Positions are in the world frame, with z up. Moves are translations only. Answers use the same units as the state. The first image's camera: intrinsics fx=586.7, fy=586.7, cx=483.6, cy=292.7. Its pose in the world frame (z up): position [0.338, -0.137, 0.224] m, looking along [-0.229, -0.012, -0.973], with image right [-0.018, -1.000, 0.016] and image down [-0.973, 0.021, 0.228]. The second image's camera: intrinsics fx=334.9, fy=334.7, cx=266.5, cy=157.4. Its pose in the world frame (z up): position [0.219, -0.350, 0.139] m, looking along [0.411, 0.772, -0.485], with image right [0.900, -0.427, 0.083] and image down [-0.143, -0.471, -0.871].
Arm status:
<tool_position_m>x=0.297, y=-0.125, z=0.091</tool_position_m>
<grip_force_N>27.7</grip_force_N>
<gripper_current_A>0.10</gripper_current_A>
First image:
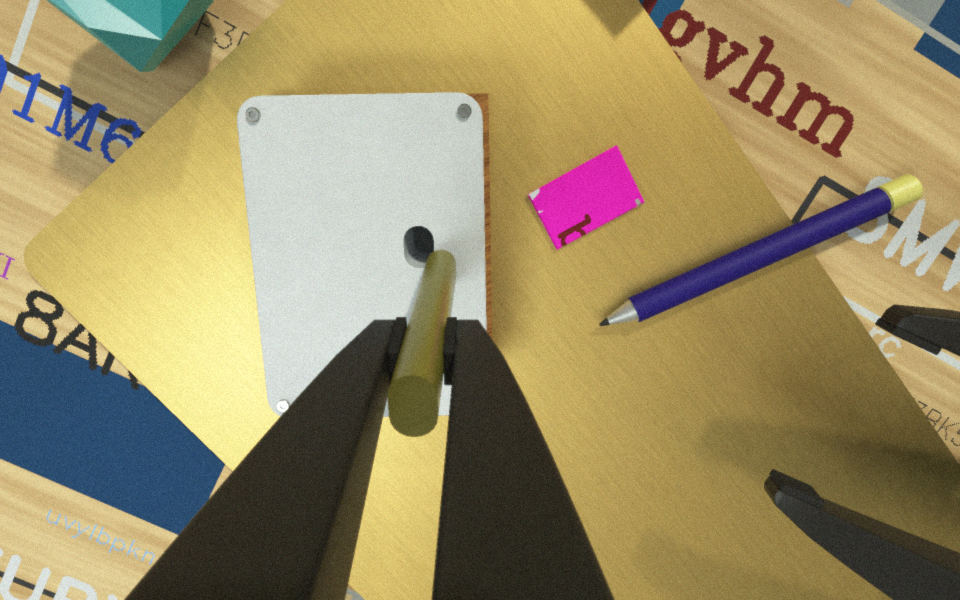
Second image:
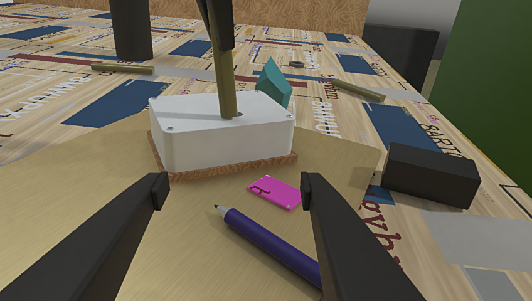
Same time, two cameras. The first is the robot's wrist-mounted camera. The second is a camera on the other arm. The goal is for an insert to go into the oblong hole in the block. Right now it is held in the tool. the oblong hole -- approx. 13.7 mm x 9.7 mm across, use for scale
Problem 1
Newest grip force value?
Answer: 27.7 N
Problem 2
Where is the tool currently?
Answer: x=0.297, y=-0.125, z=0.091
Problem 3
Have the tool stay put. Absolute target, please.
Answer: x=0.297, y=-0.125, z=0.091
